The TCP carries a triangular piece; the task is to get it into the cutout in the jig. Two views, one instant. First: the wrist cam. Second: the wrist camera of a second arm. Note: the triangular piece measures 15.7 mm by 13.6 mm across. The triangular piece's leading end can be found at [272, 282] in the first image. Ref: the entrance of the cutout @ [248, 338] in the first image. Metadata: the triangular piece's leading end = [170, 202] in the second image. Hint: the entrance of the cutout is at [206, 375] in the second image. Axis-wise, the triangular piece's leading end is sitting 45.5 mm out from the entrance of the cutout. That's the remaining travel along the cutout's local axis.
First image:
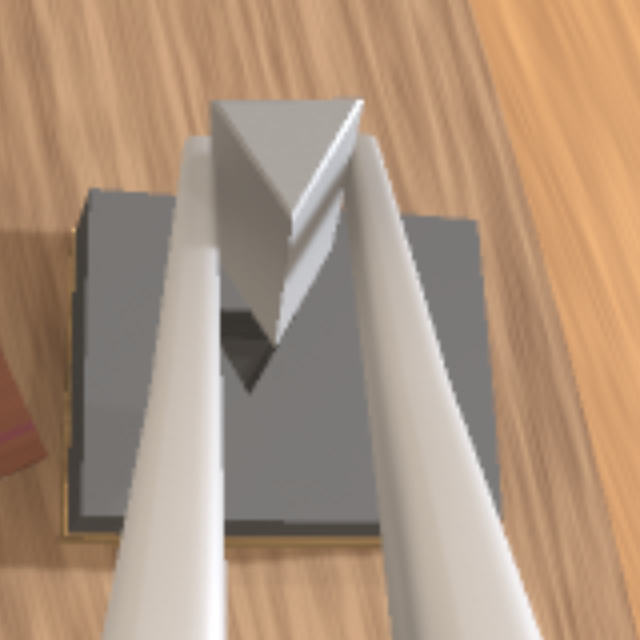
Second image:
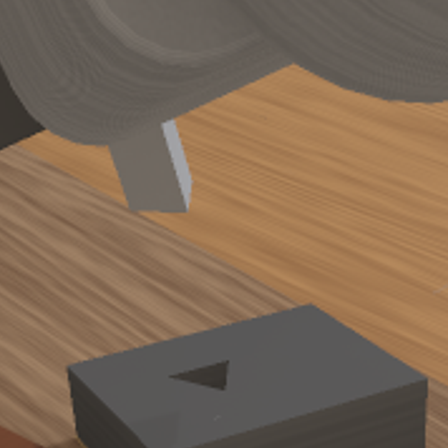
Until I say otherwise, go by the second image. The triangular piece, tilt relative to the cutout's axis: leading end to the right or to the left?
right

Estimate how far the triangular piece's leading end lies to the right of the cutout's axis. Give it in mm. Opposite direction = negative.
-5

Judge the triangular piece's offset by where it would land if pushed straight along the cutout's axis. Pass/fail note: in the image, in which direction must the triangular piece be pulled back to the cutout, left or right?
Right

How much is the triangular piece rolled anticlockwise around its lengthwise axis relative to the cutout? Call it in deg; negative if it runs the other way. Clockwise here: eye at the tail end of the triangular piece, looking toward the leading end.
0.0

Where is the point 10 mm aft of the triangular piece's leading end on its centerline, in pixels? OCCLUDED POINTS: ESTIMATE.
[156, 158]

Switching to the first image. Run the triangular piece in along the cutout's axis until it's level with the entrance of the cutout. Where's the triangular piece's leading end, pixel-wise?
[198, 374]

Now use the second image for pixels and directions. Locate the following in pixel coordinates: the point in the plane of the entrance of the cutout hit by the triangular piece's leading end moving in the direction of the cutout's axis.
[187, 394]

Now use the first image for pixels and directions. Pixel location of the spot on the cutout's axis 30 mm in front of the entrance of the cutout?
[299, 278]

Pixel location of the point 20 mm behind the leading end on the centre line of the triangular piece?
[279, 222]

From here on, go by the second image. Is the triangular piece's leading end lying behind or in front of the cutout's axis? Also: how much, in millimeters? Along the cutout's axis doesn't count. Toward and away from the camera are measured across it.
10 mm in front

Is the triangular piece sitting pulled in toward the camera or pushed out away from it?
Pulled in toward the camera, 10 mm.

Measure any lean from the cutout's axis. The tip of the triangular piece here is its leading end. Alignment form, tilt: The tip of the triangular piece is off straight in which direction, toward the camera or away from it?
The tip is off straight by 4.7° away from the camera.

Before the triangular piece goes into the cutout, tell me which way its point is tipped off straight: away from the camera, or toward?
Away

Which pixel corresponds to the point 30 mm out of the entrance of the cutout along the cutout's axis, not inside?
[198, 255]

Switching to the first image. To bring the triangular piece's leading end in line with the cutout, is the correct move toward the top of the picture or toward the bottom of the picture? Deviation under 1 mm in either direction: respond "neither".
up
